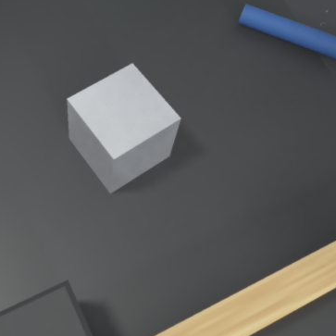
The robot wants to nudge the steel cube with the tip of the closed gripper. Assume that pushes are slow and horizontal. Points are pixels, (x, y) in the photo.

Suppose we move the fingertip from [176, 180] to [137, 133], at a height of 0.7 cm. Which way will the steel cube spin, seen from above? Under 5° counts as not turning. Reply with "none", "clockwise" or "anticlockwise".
anticlockwise
